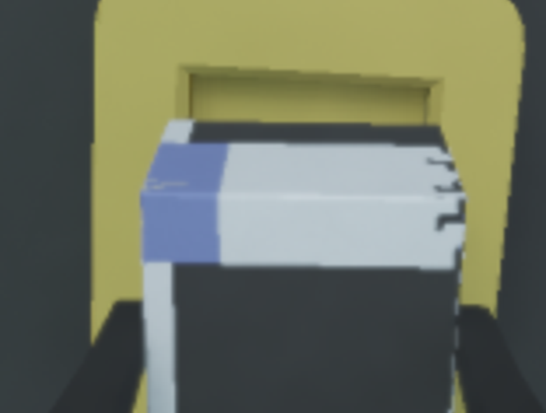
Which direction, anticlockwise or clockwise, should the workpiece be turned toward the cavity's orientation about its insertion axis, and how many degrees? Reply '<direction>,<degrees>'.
clockwise,2
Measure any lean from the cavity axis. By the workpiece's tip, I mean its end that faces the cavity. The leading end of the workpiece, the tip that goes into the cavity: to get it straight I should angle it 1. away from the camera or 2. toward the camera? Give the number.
1
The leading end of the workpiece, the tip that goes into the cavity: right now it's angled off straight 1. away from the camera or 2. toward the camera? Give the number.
2
